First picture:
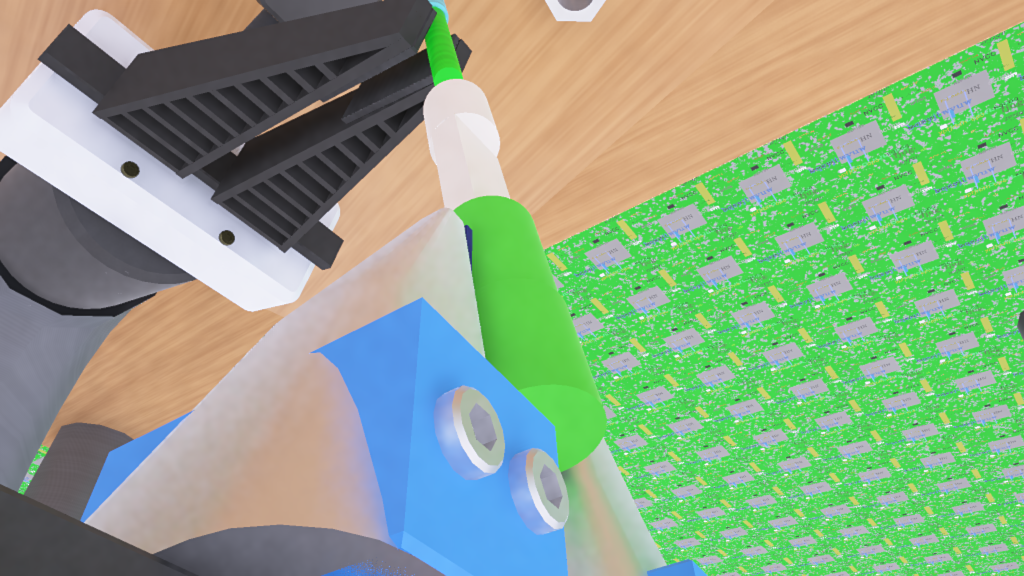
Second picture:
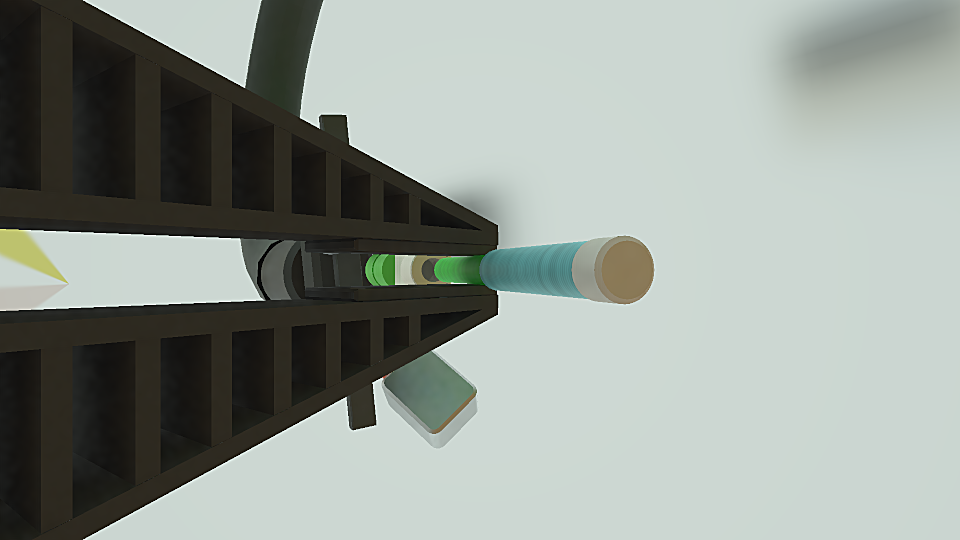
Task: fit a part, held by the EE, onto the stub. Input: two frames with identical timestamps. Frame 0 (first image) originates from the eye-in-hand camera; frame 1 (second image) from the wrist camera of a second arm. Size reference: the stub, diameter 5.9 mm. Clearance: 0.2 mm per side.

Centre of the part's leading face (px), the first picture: [455, 109]
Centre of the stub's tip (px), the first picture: [448, 81]
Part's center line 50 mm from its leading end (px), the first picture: [497, 272]
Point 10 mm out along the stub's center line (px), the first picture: [454, 103]
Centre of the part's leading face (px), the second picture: [433, 270]
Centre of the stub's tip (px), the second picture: [446, 270]
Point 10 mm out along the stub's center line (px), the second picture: [435, 270]
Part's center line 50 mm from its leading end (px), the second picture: [398, 270]
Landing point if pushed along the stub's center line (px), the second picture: [446, 270]
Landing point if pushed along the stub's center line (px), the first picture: [448, 81]
